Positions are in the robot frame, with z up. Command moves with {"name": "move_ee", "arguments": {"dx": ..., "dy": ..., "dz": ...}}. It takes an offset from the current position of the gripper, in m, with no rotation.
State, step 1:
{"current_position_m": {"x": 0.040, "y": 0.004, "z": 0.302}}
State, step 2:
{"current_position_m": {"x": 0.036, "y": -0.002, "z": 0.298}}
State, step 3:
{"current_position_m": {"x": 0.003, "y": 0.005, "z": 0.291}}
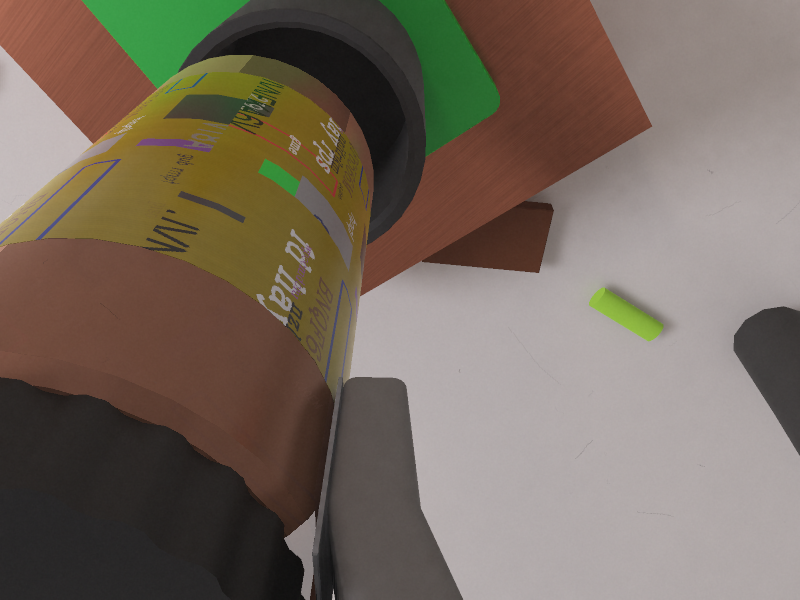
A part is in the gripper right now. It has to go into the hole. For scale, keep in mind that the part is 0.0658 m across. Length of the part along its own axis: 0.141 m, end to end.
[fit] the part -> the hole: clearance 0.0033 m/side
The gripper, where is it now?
{"x": 0.003, "y": 0.005, "z": 0.291}

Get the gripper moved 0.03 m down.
{"name": "move_ee", "arguments": {"dx": 0.000, "dy": 0.000, "dz": -0.030}}
